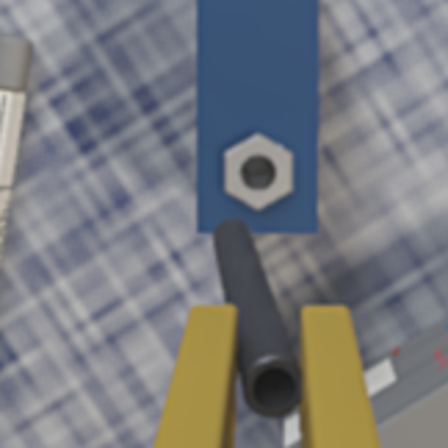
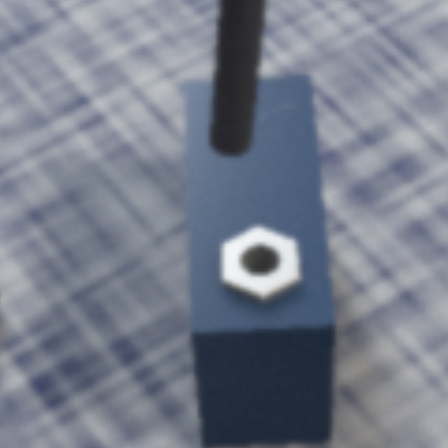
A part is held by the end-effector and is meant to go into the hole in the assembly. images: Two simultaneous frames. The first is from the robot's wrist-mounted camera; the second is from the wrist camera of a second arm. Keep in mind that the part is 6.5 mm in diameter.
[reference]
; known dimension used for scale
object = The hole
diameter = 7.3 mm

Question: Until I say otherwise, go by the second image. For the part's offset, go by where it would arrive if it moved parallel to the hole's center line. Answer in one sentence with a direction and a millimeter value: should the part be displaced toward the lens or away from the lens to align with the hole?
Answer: It should be displaced 5.3 mm away from the lens.

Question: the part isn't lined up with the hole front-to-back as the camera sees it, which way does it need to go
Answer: back, away from the camera

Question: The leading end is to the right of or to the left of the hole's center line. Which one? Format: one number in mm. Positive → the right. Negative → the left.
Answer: -3.7

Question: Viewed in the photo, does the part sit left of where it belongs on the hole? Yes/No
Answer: Yes
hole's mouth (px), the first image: (258, 172)
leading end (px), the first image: (232, 238)
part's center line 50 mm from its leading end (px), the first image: (256, 325)
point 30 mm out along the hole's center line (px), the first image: (255, 200)
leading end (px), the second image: (230, 140)
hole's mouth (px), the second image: (260, 260)
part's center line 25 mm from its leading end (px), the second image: (241, 18)
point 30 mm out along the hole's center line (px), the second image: (255, 139)
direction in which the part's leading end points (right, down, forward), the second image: [-0.04, 0.56, 0.83]
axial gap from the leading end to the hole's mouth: 35.8 mm
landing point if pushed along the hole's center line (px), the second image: (238, 286)
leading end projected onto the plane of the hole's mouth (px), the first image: (238, 199)

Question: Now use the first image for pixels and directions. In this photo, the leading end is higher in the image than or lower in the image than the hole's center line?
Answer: lower

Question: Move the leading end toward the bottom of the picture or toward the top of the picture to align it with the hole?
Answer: up
